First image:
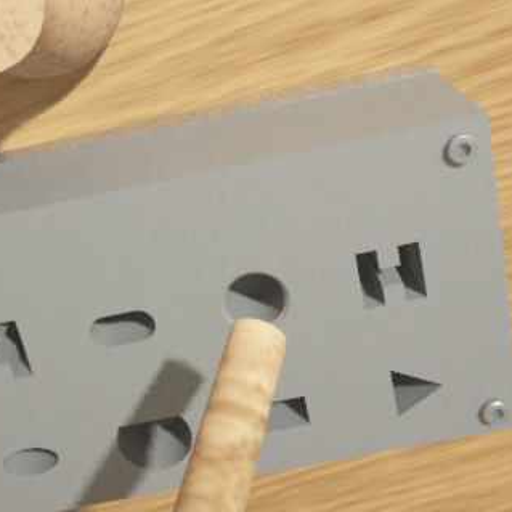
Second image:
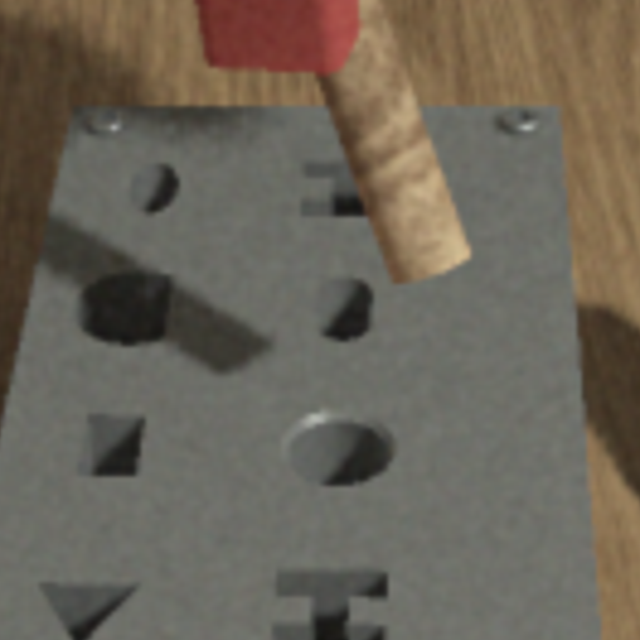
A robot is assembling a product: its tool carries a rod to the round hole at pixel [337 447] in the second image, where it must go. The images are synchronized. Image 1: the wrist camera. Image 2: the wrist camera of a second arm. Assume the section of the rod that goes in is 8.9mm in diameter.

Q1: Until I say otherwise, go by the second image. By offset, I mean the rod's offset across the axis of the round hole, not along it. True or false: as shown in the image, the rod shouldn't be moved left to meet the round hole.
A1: False
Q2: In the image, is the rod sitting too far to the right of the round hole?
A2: Yes
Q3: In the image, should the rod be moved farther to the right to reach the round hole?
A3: No
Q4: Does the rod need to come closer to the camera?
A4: No.
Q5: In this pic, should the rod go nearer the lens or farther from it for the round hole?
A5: Farther
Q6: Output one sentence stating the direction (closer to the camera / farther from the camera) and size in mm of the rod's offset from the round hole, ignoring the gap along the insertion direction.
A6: The rod is 1 mm closer to the camera.
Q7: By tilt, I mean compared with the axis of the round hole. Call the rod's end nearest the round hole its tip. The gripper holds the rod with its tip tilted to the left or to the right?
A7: The tip is tilted to the right.
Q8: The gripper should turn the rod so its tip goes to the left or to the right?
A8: So the tip goes to the left.
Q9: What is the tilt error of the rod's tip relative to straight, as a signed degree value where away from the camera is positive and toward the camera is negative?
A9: -24.5°
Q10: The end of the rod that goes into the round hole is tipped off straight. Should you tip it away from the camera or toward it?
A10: away
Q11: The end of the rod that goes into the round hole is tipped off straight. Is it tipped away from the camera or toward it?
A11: toward
